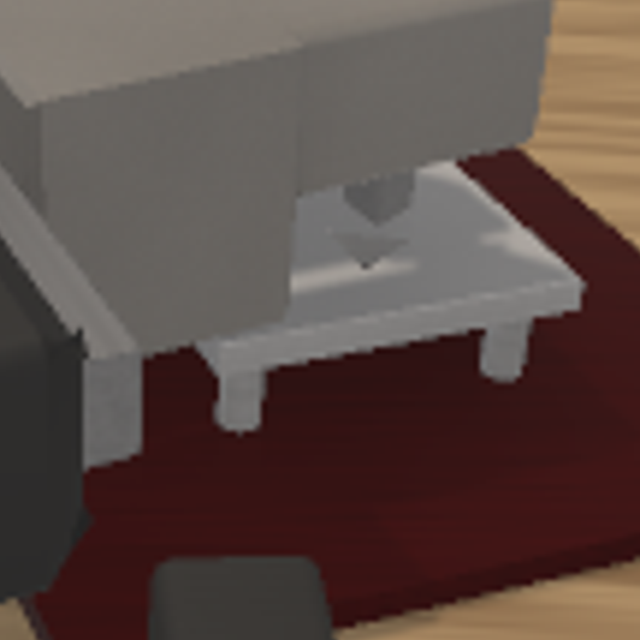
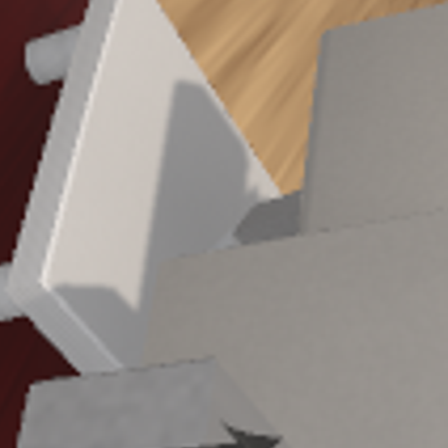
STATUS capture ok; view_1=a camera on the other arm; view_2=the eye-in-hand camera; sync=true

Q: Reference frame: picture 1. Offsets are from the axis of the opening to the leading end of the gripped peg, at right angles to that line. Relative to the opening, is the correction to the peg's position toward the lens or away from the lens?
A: Toward the lens
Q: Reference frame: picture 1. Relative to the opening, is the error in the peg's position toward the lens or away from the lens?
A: Away from the lens
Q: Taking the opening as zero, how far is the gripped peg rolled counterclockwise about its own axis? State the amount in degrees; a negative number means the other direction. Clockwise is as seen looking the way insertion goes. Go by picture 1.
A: 3
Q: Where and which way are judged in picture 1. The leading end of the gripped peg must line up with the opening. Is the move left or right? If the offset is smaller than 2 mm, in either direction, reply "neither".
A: neither
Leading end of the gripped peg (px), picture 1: (377, 210)
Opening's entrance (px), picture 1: (367, 247)
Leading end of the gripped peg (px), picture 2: (251, 238)
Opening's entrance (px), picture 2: (226, 265)
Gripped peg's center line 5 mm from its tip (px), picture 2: (291, 224)
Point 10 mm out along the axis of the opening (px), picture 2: (307, 245)
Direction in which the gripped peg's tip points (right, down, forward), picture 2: [-0.92, 0.32, 0.21]
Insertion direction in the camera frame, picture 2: [-0.95, 0.25, 0.21]
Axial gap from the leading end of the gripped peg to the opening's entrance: 3.7 mm
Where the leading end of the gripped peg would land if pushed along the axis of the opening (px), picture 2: (221, 245)
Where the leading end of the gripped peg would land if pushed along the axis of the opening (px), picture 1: (373, 238)
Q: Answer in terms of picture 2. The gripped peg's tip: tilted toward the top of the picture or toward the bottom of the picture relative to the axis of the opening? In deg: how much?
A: 4° down
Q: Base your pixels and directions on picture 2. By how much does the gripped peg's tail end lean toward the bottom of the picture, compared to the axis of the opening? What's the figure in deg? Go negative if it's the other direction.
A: -4
